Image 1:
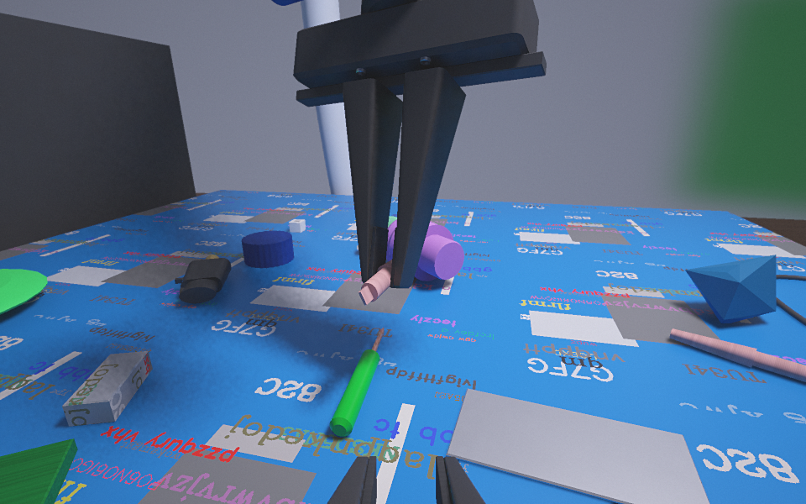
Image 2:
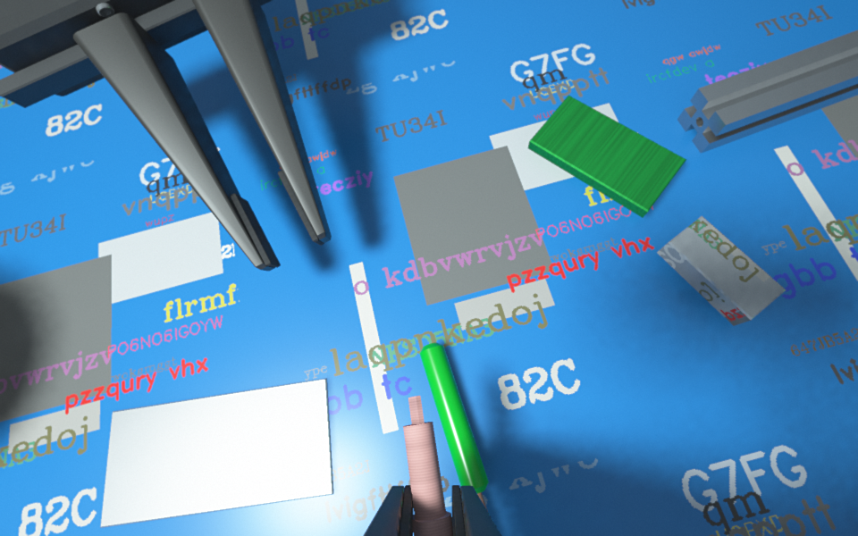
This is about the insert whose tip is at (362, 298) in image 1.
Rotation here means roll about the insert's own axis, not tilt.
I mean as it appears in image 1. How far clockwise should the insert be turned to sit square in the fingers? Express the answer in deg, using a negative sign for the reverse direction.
22.2

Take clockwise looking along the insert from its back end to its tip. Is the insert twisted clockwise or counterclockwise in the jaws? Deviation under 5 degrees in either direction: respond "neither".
clockwise

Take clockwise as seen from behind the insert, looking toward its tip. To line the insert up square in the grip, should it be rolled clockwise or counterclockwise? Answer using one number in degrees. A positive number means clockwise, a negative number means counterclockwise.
-22.2

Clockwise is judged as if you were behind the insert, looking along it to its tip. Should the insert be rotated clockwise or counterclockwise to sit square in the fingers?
counterclockwise
